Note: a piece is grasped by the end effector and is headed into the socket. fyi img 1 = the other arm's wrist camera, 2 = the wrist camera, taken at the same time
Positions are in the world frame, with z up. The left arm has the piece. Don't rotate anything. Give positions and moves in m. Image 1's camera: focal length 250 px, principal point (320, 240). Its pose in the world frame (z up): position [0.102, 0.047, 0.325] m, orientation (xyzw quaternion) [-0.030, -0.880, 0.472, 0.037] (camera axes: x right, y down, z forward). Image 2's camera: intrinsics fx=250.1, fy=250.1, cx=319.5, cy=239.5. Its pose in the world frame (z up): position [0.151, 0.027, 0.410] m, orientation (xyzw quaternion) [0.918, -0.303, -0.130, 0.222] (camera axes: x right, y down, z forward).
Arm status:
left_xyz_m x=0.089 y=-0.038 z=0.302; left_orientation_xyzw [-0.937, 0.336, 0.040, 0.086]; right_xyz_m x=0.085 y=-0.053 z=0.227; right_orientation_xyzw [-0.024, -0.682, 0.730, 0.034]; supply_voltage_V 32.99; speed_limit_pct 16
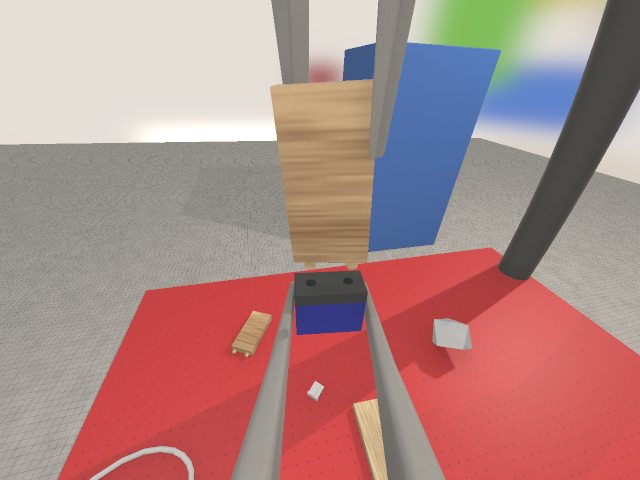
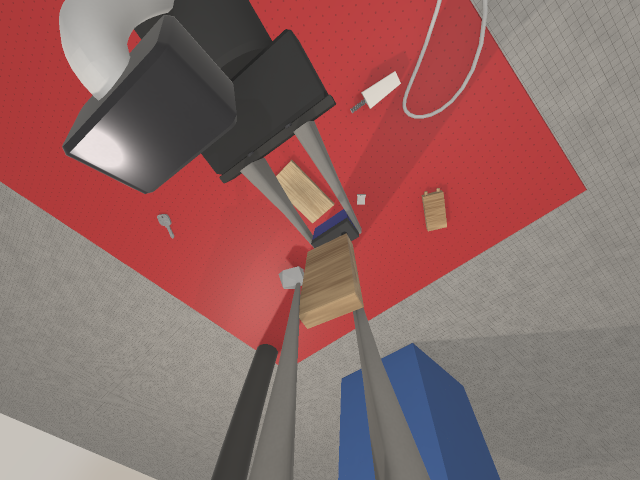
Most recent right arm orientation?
[-0.024, -0.682, 0.730, 0.034]

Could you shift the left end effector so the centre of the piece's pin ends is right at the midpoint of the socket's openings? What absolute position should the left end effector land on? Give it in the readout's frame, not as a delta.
x=0.088 y=-0.044 z=0.287
